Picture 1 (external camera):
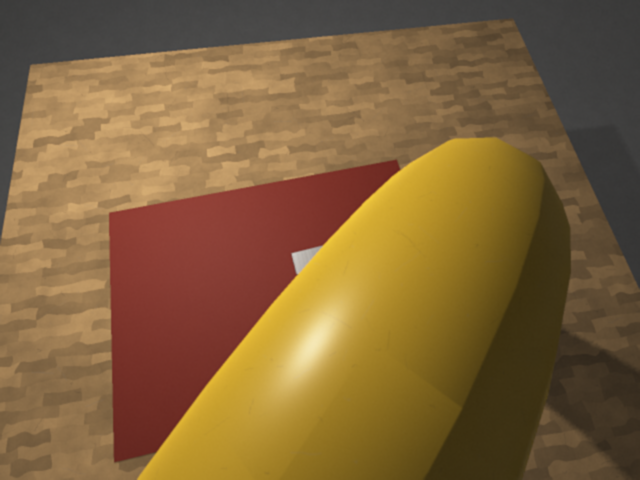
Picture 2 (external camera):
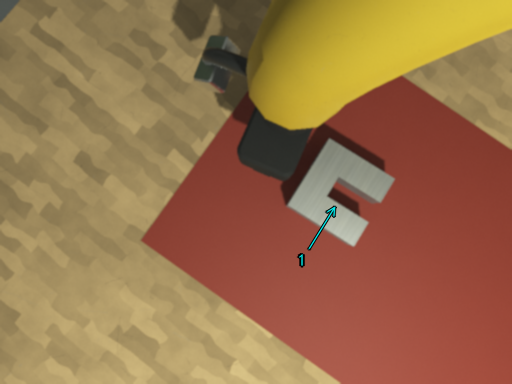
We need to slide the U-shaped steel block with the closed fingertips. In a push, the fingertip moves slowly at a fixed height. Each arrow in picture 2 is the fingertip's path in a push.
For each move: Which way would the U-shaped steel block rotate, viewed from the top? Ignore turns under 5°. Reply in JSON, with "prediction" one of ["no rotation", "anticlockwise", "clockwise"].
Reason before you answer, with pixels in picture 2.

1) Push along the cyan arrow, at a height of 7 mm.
Center of mass: (335, 191)
Path: (309, 248) to (334, 207)
Looking along the push, its line passes 10 mm right of the center of mass.
Pushing on the right turns it counterclockwise.
Answer: {"prediction": "anticlockwise"}
